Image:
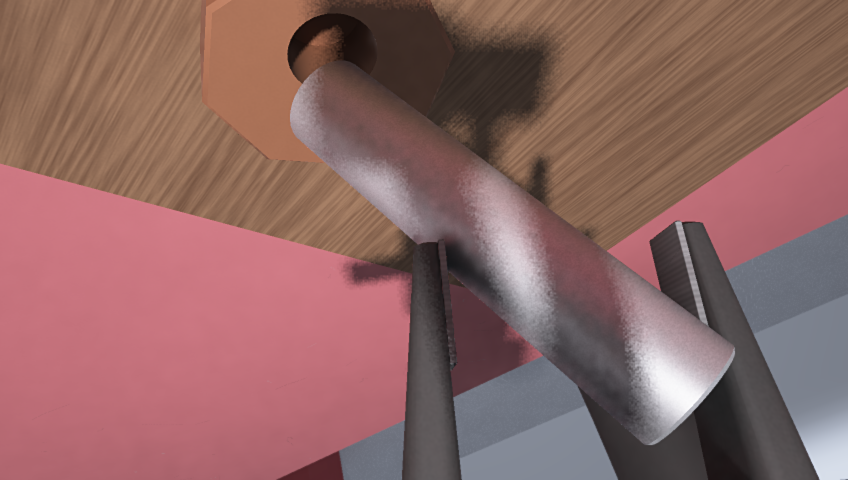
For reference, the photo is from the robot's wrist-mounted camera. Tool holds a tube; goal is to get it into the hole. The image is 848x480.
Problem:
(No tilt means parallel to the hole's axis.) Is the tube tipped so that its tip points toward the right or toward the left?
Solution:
Its tip points toward the left.
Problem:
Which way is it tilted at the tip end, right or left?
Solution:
left
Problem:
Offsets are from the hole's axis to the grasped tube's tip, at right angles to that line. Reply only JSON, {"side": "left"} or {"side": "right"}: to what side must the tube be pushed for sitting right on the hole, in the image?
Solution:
{"side": "right"}
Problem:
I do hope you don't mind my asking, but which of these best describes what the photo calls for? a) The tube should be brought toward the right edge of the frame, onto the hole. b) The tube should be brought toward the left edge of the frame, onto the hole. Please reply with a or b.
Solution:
a
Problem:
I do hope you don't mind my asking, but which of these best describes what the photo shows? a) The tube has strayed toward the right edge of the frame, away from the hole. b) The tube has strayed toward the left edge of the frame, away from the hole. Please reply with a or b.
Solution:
b
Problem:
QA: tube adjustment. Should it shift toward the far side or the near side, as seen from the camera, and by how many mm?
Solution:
Near side, 3.3 mm
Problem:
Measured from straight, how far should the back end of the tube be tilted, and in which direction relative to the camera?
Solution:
5.0°, toward the camera
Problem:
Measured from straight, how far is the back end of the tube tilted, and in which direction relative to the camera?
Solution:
5.0°, away from the camera
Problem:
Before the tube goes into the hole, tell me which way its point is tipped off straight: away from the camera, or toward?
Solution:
Toward
